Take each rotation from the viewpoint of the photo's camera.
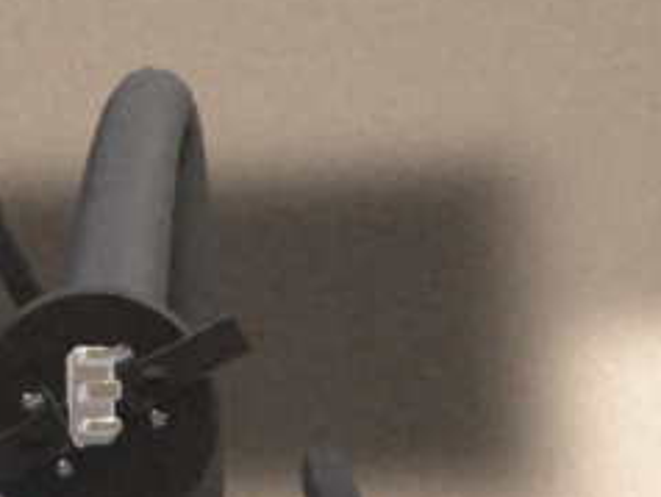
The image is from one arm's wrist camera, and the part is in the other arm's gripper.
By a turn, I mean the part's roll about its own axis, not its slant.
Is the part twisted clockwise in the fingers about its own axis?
Yes

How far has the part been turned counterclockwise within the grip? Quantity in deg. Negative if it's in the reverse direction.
-26
